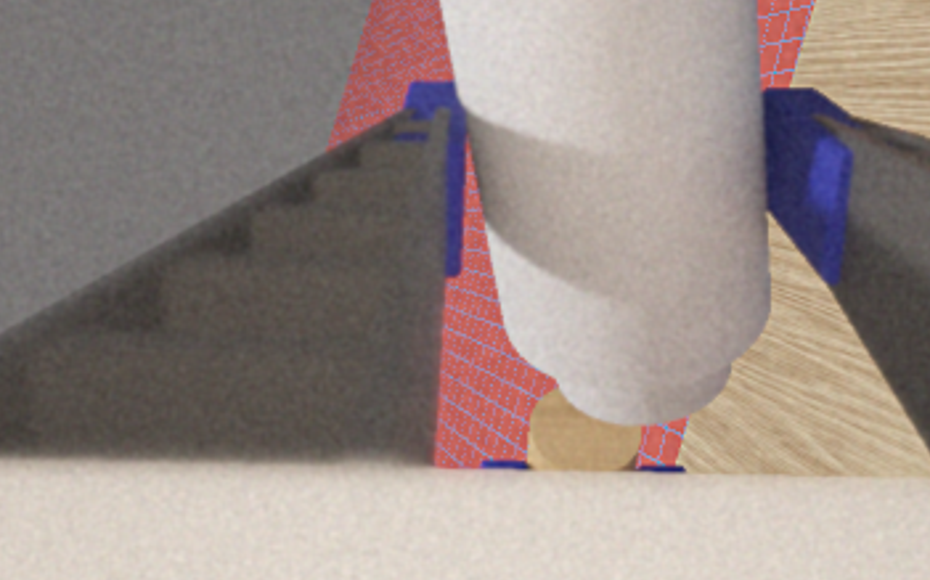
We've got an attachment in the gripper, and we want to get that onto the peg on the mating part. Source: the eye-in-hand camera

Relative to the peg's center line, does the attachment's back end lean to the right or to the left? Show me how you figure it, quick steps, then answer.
Leading end at (642, 363)
50 mm back along its center line: (602, 44)
If it were straight, that would be at (691, 70)
The difference has a component of 92.2 px to the left
At about 8.65 px/mm, that's 92.2 / 8.65 = 10.7 mm
Its back end leans asin(10.7 / 50) = 12° that way, so its leading end points to the right
Answer: Left
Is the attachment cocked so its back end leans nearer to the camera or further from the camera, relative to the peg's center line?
Further
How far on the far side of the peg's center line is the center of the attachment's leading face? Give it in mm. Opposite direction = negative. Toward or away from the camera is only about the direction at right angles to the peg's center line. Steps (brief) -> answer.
Leading end at (642, 363), peg at (585, 427)
Gap along the axis ≈ 21.2 mm
Pushed straight on, it lands at (626, 455)
Its miss has a component of 19.4 px nearer to the camera
Scale that way ≈ 5.25 px/mm
Offset = 19.4 / 5.25 = 3.7 mm
Answer: -3.7
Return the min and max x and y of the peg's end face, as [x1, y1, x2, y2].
[530, 384, 641, 475]
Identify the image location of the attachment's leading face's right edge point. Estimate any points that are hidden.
(731, 365)
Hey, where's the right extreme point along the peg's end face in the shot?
(641, 438)
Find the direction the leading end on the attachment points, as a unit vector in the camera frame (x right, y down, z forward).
[0.17, 0.87, 0.46]
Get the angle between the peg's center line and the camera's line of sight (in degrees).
38°
